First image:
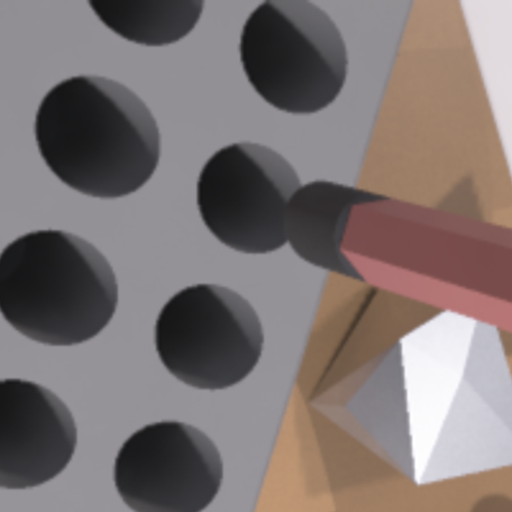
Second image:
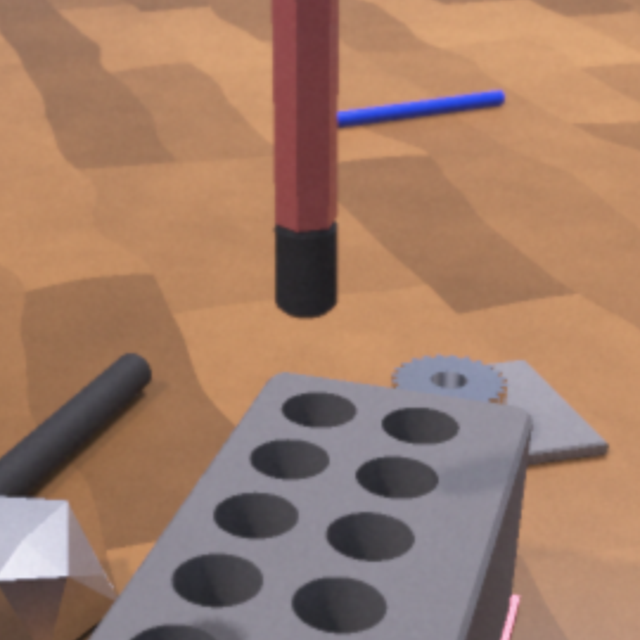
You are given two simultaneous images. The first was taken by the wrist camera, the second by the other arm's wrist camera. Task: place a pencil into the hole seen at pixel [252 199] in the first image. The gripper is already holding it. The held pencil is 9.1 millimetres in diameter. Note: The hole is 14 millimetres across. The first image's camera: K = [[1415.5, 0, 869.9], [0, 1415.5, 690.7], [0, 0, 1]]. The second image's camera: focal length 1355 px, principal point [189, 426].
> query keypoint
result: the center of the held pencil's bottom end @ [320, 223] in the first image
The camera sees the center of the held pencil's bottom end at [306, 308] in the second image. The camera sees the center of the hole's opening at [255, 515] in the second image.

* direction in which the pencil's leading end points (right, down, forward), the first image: [-0.70, -0.34, 0.63]
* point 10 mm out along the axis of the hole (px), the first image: [283, 210]
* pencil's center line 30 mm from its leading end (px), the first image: [460, 264]
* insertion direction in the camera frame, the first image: [-0.67, -0.37, 0.64]
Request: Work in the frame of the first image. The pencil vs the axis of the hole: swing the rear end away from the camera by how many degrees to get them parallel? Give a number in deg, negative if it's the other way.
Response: -1.2
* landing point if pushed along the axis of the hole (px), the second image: [300, 522]
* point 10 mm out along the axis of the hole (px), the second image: [256, 462]
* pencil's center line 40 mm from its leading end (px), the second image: [305, 35]
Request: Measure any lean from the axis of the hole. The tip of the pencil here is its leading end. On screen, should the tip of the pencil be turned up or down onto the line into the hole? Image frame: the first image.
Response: up
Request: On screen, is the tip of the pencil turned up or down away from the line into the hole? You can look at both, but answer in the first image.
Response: down
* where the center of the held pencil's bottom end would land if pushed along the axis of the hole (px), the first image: [194, 177]
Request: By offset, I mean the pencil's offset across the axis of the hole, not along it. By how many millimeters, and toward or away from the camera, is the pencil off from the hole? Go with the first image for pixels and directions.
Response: 8 mm toward the camera.
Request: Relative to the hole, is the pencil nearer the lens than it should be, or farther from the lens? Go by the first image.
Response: Nearer
